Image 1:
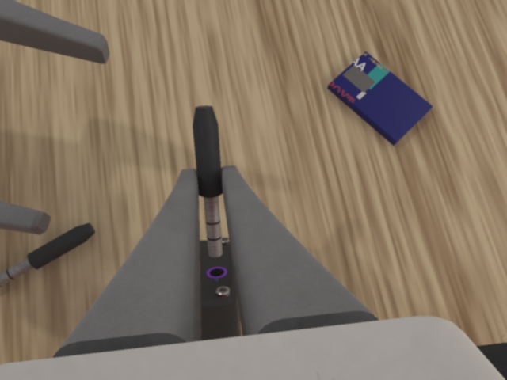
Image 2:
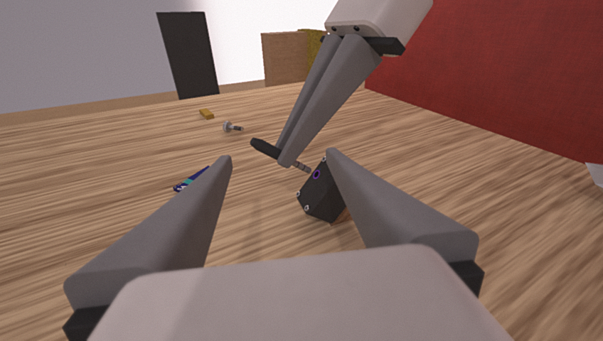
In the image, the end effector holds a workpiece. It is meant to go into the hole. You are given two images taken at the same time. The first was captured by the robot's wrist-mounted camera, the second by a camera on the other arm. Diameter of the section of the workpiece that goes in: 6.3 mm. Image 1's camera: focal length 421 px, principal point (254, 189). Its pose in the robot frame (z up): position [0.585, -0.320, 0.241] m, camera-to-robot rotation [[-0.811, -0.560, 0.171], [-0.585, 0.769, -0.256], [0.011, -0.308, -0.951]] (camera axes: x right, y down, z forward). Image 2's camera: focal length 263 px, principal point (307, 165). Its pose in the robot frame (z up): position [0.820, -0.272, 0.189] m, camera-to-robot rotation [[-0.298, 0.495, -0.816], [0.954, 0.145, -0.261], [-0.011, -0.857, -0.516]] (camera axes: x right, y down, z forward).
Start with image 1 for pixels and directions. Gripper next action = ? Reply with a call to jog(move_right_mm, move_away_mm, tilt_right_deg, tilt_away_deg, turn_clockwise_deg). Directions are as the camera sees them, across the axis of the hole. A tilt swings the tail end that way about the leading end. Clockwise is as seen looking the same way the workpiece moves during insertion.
jog(-0.1, 0.1, 0, 0, 0)
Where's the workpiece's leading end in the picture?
(215, 255)
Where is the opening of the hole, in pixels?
(216, 272)
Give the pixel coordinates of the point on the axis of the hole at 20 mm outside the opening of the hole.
(213, 233)
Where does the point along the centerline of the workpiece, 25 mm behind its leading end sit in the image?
(211, 203)
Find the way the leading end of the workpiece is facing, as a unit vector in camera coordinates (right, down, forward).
[0.04, 0.93, 0.36]
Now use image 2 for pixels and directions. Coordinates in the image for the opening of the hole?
(316, 174)
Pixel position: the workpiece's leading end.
(309, 170)
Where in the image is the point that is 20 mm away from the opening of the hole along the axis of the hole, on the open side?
(301, 166)
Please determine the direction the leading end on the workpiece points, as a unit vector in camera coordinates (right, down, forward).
[0.73, 0.39, 0.57]
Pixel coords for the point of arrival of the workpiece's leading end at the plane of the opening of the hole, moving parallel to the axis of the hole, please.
(316, 174)
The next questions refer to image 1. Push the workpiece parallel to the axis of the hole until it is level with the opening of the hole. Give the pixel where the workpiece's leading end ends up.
(217, 272)
